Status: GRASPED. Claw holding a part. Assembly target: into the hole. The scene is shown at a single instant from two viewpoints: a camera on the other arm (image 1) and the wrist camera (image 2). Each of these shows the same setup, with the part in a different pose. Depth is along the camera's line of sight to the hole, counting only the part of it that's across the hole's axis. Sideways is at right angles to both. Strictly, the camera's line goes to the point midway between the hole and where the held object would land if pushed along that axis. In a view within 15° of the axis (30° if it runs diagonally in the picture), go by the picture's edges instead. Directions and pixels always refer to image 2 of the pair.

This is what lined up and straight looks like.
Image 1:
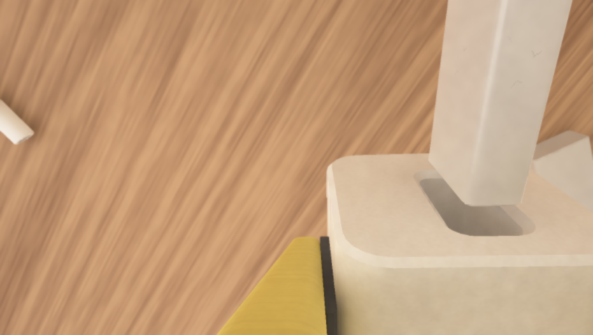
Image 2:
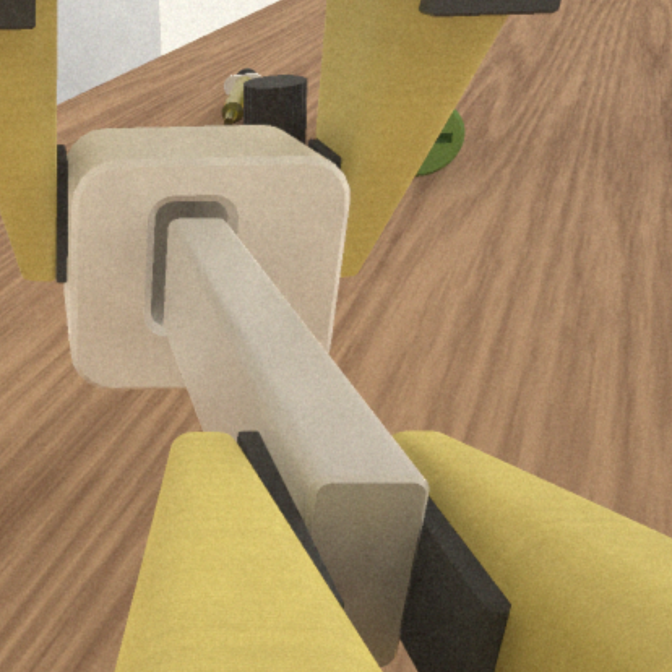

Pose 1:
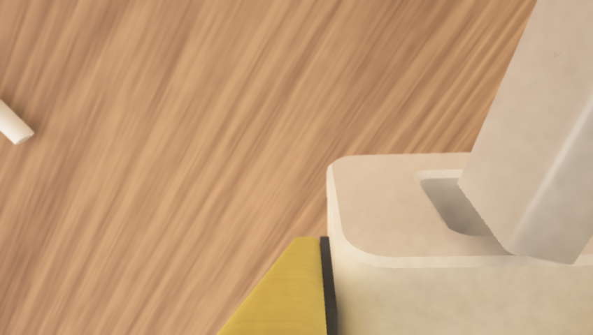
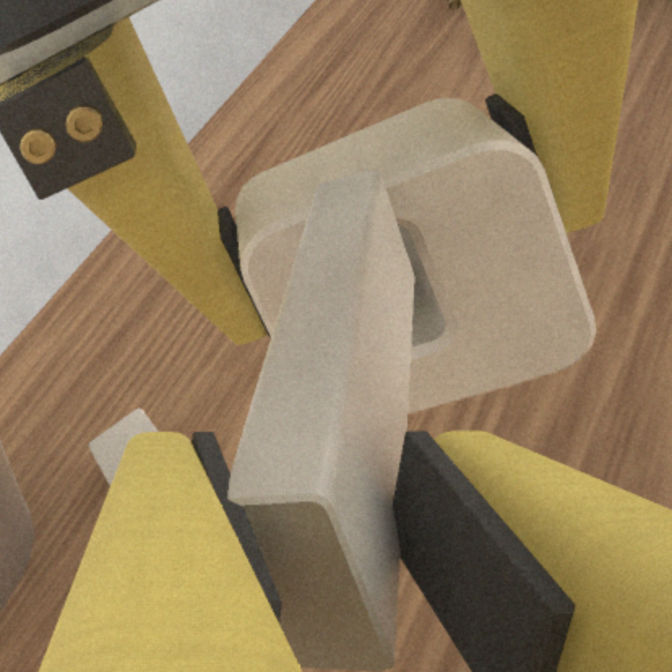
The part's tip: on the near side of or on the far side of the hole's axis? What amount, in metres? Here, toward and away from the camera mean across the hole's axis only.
Near side, 0.0131 m

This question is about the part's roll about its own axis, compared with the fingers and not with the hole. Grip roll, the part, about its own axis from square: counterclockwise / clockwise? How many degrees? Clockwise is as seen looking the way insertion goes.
Counterclockwise, 26°

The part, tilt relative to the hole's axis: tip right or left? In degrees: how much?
Right, 13°

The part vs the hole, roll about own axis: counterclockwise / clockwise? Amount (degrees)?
Clockwise, 3°

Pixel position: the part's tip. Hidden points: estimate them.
[365, 233]

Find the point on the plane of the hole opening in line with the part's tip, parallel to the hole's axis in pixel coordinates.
[361, 225]

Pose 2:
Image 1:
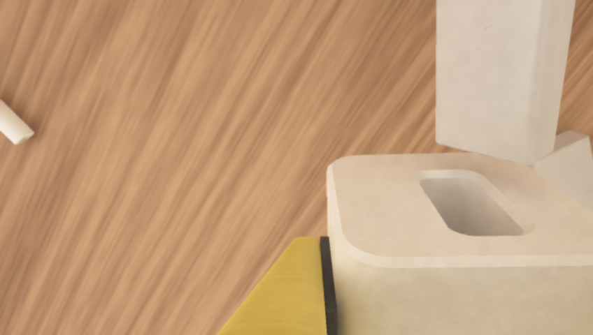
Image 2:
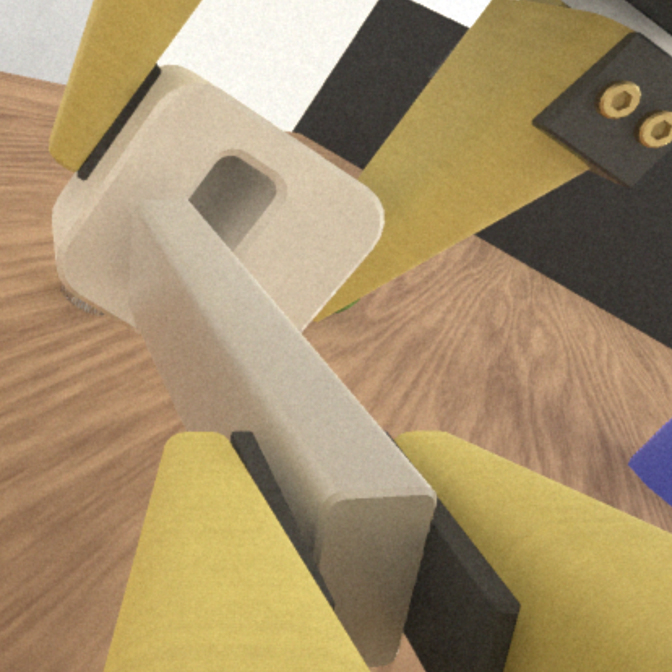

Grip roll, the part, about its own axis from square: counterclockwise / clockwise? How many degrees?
0°

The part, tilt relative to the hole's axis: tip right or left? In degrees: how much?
Left, 3°

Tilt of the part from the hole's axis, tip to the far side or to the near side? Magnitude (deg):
Near side, 6°

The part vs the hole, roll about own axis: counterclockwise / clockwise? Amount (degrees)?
Counterclockwise, 34°

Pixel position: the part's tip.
[158, 256]

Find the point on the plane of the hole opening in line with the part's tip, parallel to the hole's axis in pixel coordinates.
[152, 243]

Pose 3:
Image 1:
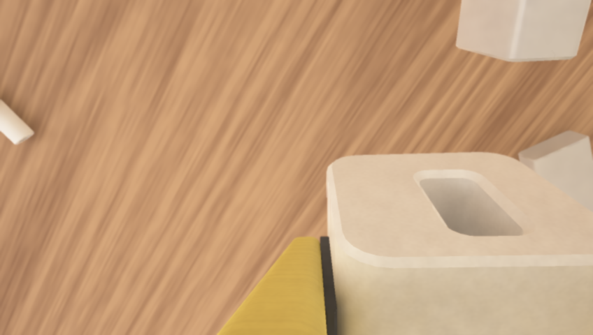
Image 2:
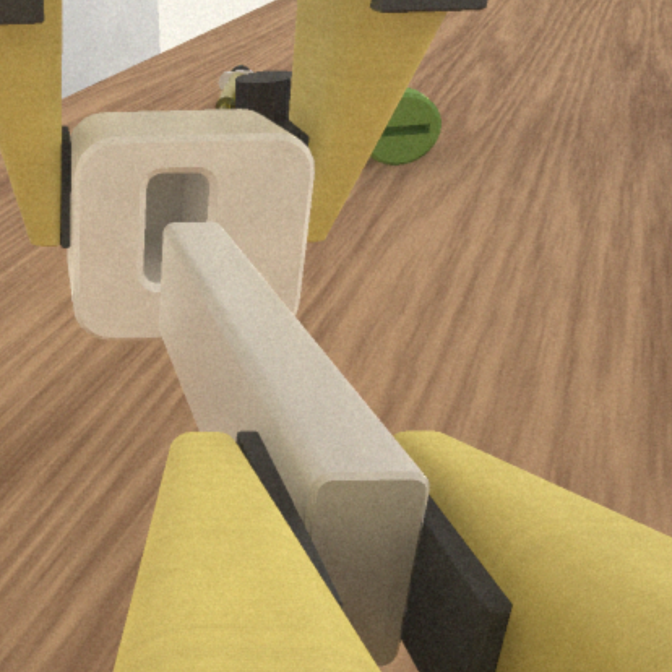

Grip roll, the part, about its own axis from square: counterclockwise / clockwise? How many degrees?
0°

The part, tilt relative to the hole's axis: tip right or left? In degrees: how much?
Left, 1°

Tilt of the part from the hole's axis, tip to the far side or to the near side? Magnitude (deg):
0°

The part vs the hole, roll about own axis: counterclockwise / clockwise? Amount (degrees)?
0°

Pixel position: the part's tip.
[189, 279]

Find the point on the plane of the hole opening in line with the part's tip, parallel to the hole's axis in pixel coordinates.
[164, 231]

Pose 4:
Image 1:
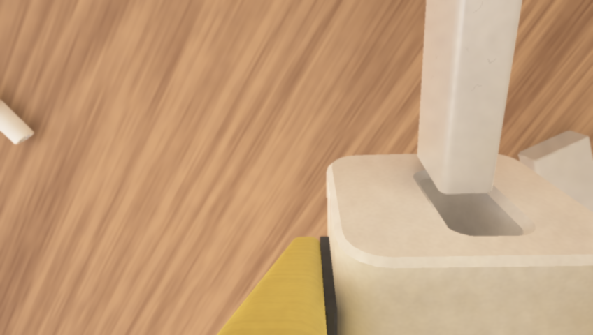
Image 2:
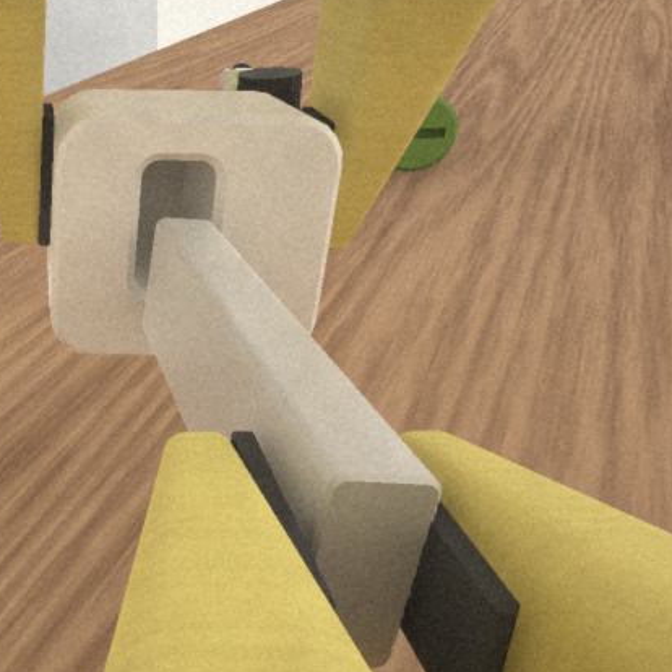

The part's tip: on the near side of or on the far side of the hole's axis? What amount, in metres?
Far side, 0.0065 m

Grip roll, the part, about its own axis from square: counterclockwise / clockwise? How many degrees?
Clockwise, 5°

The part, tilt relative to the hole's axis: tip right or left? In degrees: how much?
Left, 2°

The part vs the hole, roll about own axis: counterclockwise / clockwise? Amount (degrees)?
Clockwise, 3°

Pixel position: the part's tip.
[176, 276]

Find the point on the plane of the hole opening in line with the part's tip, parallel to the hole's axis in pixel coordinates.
[174, 272]
